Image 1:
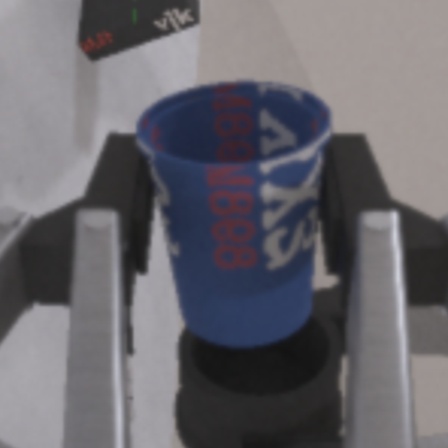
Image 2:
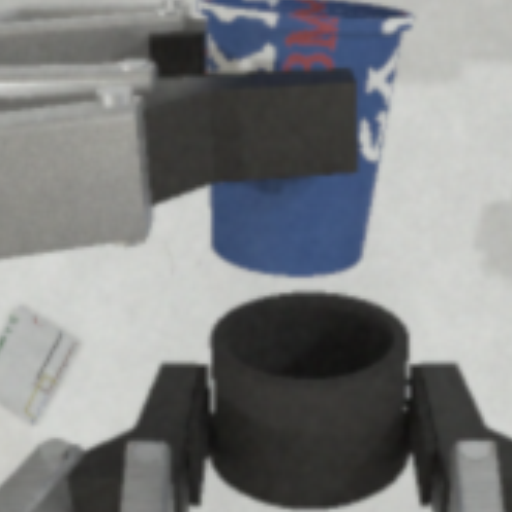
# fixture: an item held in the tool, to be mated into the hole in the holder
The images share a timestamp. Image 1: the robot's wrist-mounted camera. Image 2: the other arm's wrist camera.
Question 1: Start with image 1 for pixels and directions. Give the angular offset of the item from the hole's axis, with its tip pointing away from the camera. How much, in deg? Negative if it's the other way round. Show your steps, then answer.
If it were straight, the item would be seen about 48° from end-on
It's seen about 52° from end-on
Its tail end leans 52 - 48 = 4° away from the camera, so its tip points towards the camera
Answer: -4
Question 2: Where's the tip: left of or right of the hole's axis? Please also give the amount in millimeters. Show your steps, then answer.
Tip at (245, 305), hole at (260, 345)
Gap along the axis ≈ 15.7 mm
Pushed straight in, it lands at (245, 358)
Its miss has a component of 14.5 px left
Scale that way ≈ 4.74 px/mm
Offset = 14.5 / 4.74 = 3.1 mm
Answer: left, 3.1 mm
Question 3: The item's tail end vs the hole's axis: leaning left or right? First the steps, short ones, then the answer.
Tip at (245, 305)
30 mm back along its center line: (237, 178)
If it were straight, that would be at (245, 184)
The difference has a component of 8.4 px left
At about 5.45 px/mm, that's 8.4 / 5.45 = 1.5 mm
Its tail end leans asin(1.5 / 30) = 3° that way, so its tip points right
Answer: left
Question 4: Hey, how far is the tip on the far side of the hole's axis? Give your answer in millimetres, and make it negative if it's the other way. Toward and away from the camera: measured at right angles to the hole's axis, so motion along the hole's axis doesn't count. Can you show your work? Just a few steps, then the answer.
Image 1: tip at (245, 305), hole at (260, 345)
Image 2: tip at (286, 248), hole at (309, 335)
Let g be the gap along the axis, d the offset away from image 1's camera, and s the offset to the right in image 1
s ≈ -3.1 mm
In image 1 it looks 8.3 mm out along the axis: 0.71 g + 0.71 d + 0.01 s = 8.3
In image 2 it looks -4.0 mm across the axis (right is positive): 1.0 d + 0.02 s = -4.0
Solving: g = 15.7 mm, d = -3.9 mm
Answer: -3.9
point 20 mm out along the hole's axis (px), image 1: (261, 276)
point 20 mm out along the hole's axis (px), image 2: (310, 232)
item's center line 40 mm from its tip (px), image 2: (304, 18)
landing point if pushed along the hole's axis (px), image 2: (287, 327)
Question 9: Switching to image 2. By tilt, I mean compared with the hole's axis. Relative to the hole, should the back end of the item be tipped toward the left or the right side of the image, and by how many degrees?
Toward the left side, 4 degrees
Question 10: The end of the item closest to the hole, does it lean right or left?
It leans left.
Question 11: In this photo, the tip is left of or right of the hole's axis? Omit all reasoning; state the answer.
left
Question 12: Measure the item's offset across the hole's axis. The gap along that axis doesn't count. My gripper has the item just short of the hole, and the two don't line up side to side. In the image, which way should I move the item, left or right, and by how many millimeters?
Right, 4.0 mm
